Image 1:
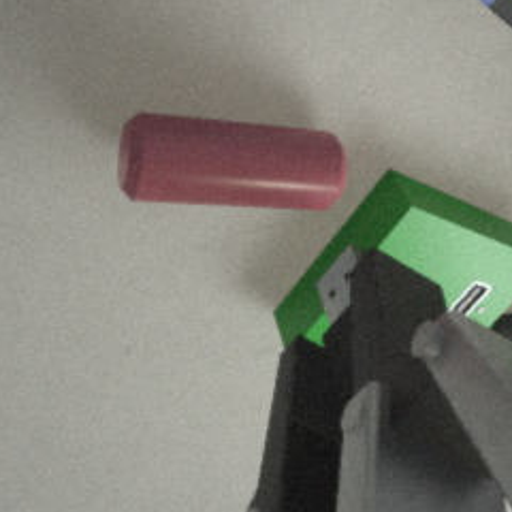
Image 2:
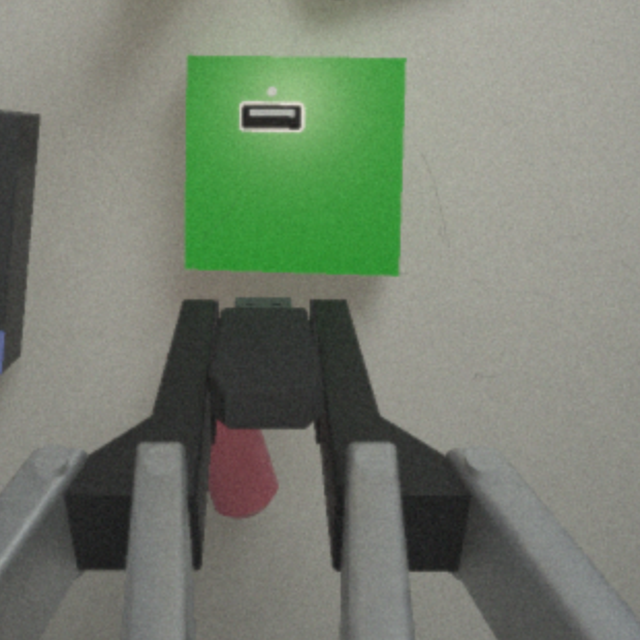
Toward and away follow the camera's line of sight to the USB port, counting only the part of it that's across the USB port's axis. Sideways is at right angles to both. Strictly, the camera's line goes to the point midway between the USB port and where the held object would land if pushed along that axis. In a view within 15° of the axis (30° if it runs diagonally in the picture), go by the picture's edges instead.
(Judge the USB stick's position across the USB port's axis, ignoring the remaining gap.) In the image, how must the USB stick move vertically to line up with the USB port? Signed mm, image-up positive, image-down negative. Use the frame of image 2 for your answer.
+40.7 mm
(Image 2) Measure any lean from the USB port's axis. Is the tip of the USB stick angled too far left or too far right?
Too far left
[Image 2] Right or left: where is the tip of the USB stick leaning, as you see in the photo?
left
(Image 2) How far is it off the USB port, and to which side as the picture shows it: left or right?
1.7 mm to the left
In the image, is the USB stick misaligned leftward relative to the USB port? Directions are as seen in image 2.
Yes
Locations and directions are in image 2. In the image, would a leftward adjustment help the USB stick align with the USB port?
No
